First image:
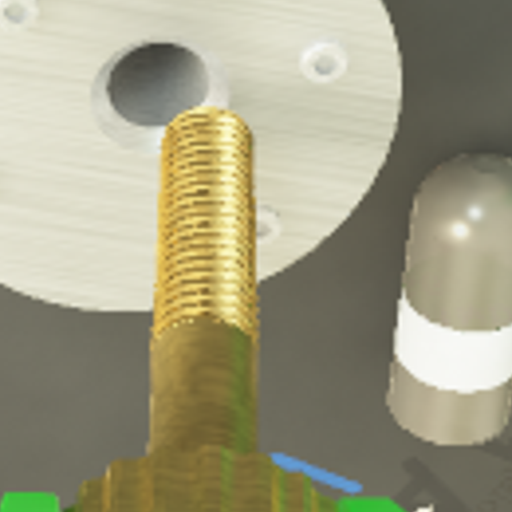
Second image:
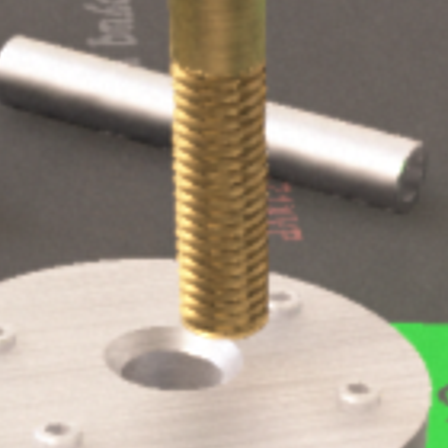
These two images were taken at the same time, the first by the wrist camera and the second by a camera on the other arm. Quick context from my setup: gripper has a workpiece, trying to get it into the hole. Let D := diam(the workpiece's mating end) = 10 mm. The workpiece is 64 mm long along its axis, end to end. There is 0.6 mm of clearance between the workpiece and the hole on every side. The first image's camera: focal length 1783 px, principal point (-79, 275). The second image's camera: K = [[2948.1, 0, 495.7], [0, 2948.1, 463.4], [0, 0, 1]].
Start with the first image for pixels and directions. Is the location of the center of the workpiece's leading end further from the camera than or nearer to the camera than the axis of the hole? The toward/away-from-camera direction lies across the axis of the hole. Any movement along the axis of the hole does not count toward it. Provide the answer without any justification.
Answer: Further

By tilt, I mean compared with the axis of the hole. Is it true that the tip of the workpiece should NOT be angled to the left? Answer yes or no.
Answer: no

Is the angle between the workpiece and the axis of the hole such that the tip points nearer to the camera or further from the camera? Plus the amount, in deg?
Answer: Nearer, 1°
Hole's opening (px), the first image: (160, 96)
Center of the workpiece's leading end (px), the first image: (207, 140)
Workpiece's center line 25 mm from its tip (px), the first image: (205, 301)
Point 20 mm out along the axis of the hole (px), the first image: (179, 209)
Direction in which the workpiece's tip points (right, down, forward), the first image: [0.12, -0.68, 0.73]
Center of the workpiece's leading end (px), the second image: (224, 318)
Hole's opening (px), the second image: (173, 357)
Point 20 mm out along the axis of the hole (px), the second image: (181, 190)
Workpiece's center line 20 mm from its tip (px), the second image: (220, 157)
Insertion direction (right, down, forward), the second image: [-0.10, 0.87, 0.49]
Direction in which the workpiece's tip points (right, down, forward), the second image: [-0.03, 0.81, 0.59]
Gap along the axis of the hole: 4.9 mm
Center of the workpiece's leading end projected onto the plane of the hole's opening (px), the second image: (222, 358)
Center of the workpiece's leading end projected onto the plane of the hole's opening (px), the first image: (201, 114)
